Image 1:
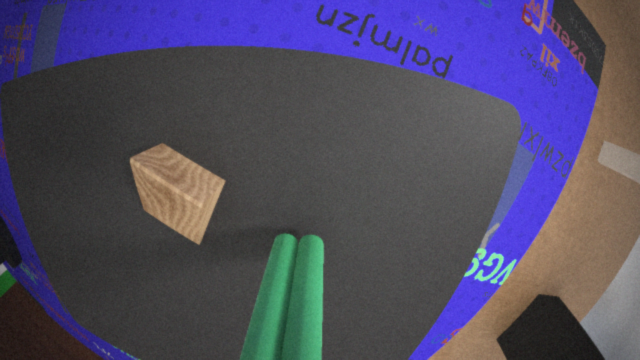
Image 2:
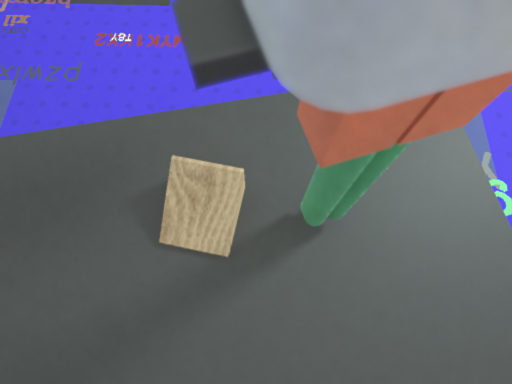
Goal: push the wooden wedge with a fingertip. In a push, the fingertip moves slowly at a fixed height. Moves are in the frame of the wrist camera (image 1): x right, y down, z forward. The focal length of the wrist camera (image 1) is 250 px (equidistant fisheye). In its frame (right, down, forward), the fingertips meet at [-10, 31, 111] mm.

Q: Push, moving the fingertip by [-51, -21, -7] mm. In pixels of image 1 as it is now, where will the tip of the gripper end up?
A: [188, 201]

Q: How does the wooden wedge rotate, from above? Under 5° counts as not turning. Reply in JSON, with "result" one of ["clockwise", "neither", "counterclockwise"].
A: {"result": "neither"}
